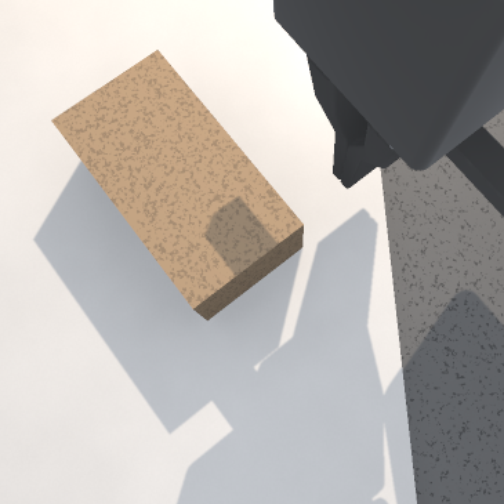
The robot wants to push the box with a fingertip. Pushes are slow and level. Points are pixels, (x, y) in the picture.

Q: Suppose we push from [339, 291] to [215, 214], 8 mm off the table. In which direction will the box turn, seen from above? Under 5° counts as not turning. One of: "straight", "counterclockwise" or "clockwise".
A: straight
